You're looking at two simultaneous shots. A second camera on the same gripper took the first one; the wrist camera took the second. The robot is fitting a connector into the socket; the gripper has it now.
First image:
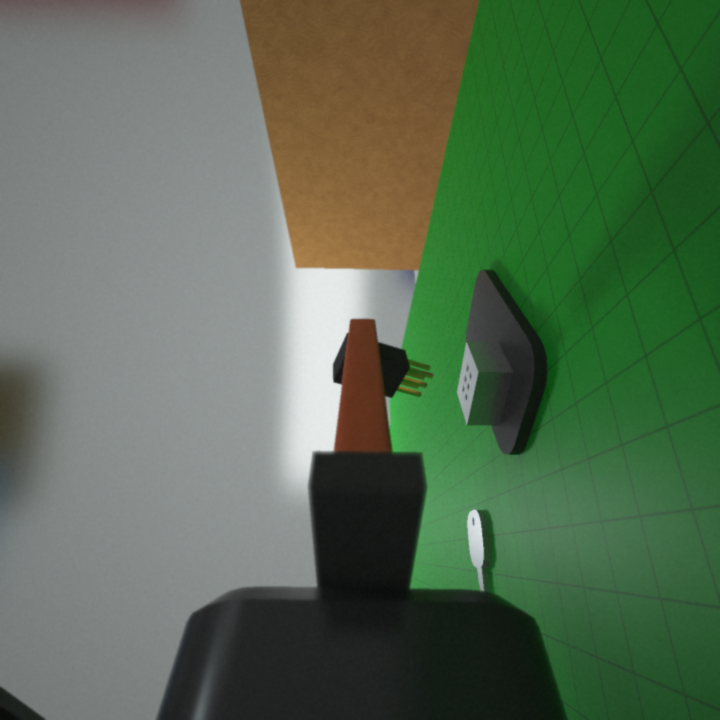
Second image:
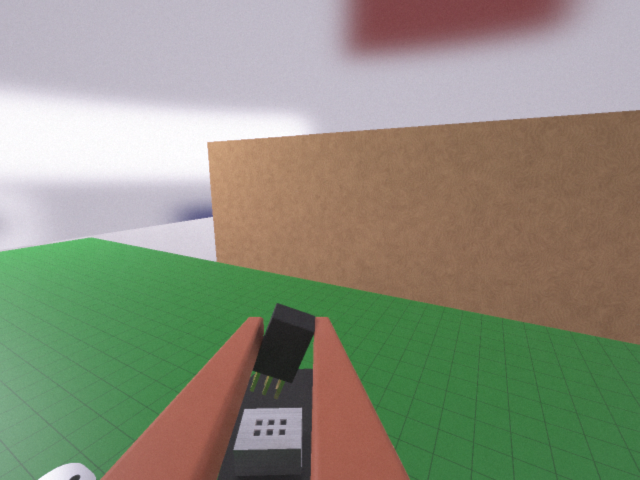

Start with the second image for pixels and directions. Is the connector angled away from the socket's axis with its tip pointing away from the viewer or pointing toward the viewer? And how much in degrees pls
away, 9 degrees

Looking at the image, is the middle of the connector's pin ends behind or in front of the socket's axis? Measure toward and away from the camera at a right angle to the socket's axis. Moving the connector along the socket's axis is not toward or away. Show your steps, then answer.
The second image: tip at (265, 388), socket at (270, 427)
The first image: tip at (425, 381), socket at (466, 383)
Let g be the gap along the axis, d the offset away from the second image's camera, and s the offset to the right in the second image
s ≈ -1.5 mm
In the second image it looks 13.8 mm out along the axis: 0.72 g + 0.7 d = 13.8
In the first image it looks 16.2 mm out along the axis: 0.97 g + 0.22 d - 0.12 s = 16.2
Solving: g = 15.7 mm, d = 3.6 mm
=> behind

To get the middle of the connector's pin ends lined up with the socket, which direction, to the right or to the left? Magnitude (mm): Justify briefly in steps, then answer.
Tip at (265, 388), socket at (270, 427)
Gap along the axis ≈ 15.7 mm
Pushed straight in, it lands at (266, 420)
Its miss has a component of 3.7 px to the left
Scale that way ≈ 2.44 px/mm
Offset = 3.7 / 2.44 = 1.5 mm
=> right, 1.5 mm

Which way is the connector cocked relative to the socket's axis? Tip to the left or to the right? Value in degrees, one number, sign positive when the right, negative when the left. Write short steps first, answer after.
Tip at (265, 388)
30 mm back along its center line: (289, 330)
If it were straight, that would be at (261, 322)
The difference has a component of 26.7 px to the right
At about 2.63 px/mm, that's 26.7 / 2.63 = 10.2 mm
Its tail end leans asin(10.2 / 30) = 20° that way, so its tip points to the left
=> -20
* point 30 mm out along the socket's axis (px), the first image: (390, 381)
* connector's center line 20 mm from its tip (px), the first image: (379, 368)
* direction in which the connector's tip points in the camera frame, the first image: [0.92, 0.26, 0.28]
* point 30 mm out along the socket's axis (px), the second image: (267, 363)
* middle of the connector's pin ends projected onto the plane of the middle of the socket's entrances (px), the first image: (464, 382)
